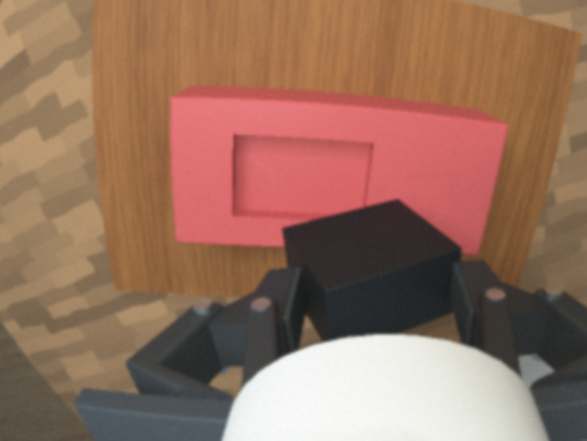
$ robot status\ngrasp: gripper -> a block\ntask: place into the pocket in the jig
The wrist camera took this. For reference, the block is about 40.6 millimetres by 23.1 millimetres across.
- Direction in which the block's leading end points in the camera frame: [-0.45, -0.45, 0.77]

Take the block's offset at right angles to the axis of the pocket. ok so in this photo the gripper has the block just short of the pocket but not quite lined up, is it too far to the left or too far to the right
too far to the right

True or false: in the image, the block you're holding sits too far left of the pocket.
False
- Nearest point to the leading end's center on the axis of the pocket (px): (301, 196)

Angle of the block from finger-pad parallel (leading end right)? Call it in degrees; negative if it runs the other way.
-26.2
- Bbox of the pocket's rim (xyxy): [232, 134, 374, 222]

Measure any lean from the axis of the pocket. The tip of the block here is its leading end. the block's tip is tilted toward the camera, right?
yes
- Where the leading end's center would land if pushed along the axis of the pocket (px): (340, 223)

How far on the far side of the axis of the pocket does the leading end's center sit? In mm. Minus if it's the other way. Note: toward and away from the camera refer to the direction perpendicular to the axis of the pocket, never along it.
18.2

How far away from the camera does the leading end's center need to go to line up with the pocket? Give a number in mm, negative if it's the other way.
-18.2
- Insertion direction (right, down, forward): [-0.14, -0.46, 0.88]

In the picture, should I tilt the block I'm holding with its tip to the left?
No
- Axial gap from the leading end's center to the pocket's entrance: 15.4 mm

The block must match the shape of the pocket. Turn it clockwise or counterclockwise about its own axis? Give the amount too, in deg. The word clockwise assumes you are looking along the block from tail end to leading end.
9.6 degrees clockwise

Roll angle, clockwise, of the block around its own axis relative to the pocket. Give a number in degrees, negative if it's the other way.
-9.6
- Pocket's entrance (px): (300, 179)
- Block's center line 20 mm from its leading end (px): (371, 273)
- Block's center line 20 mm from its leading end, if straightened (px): (350, 274)
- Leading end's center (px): (344, 242)
